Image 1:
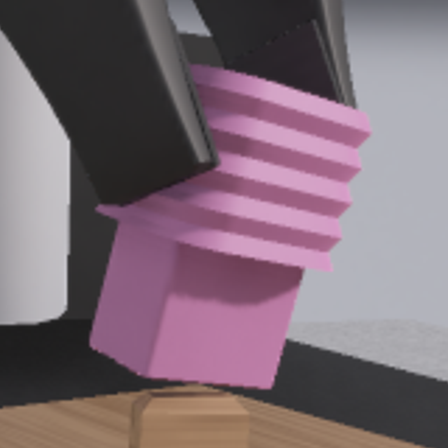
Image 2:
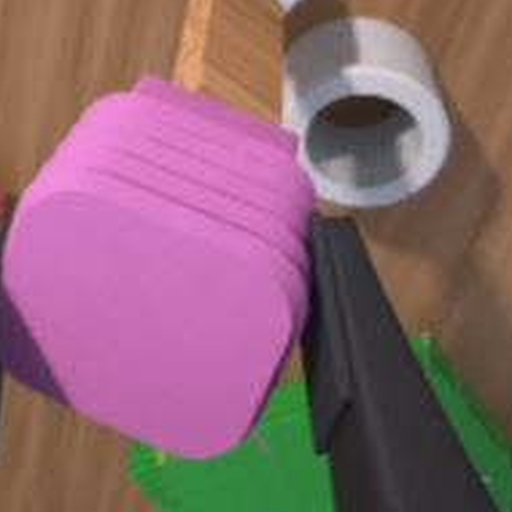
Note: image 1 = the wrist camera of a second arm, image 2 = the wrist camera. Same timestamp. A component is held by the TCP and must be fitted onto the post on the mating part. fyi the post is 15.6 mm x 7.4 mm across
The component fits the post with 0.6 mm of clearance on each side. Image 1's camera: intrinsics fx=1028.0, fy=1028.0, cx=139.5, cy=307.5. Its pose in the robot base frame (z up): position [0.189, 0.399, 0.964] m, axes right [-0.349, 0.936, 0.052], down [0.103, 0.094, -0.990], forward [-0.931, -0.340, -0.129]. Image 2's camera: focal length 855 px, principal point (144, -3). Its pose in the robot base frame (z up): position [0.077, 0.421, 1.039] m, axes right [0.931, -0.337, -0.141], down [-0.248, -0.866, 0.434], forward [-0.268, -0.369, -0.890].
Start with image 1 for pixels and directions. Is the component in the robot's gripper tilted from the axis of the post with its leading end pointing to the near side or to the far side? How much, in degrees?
1° to the far side
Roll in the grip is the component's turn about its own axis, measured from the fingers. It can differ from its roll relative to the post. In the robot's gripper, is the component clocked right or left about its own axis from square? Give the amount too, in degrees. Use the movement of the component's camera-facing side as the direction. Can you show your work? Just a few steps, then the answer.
Across its leading end, its midline runs from (113, 360) to (241, 373)
Square in the fingers, that would run from (131, 369) to (223, 365)
So it's rolled about 19° left
Final answer: 19° left
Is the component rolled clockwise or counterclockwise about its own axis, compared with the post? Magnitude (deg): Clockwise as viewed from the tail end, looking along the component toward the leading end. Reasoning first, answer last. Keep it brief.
Across its leading end, its midline runs from (113, 360) to (241, 373)
Matched to the post, that would run from (102, 351) to (255, 382)
So it's rolled about 22° counterclockwise
Final answer: 22° counterclockwise
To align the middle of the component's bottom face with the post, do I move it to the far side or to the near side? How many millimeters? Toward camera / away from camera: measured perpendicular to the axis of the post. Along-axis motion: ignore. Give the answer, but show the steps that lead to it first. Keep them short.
Image 1: leading end at (180, 367), post at (190, 395)
Image 2: leading end at (204, 148), post at (226, 113)
Let g be the gap along the axis, d the offset away from image 1's camera, and s the offset to the right in image 1
s ≈ -1.7 mm
In image 1 it looks 4.0 mm out along the axis: 0.98 g + 0.21 d = 4.0
In image 2 it looks -2.7 mm across the axis (right is positive): -0.77 d - 0.64 s = -2.7
Solving: g = 3.0 mm, d = 4.9 mm
Final answer: 4.9 mm to the near side
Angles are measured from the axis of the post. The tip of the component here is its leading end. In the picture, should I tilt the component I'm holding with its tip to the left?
No
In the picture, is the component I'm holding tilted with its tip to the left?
Yes
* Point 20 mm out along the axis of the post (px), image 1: (198, 255)
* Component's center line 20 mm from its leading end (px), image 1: (214, 235)
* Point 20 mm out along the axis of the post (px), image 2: (217, 201)
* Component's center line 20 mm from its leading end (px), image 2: (176, 218)
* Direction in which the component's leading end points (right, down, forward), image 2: [0.24, -0.27, 0.93]
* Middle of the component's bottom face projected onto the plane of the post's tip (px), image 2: (205, 136)
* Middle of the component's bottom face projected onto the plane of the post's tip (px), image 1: (179, 387)
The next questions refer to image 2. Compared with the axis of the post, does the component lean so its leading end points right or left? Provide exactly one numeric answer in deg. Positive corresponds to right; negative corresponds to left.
6
